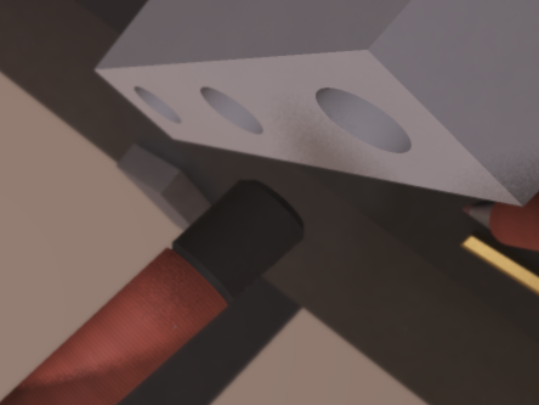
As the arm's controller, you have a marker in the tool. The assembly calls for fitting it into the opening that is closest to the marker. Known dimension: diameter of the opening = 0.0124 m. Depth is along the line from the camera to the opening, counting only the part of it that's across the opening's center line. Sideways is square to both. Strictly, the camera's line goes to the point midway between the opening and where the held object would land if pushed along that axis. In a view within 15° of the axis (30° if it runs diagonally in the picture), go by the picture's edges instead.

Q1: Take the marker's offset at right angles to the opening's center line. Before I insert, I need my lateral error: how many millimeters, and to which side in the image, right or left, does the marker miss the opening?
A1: 0.9 mm, left
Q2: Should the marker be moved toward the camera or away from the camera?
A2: toward the camera
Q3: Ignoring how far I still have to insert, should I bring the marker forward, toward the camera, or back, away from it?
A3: I should bring it forward.
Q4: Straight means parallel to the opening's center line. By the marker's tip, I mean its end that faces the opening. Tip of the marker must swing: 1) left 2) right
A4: 1
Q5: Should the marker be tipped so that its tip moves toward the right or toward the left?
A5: Its tip should move toward the left.
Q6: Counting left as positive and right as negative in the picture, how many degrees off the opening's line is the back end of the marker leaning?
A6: 6°
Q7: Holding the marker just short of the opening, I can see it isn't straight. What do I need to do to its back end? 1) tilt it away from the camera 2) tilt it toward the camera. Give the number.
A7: 1
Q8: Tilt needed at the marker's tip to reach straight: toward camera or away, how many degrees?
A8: Toward, 3°
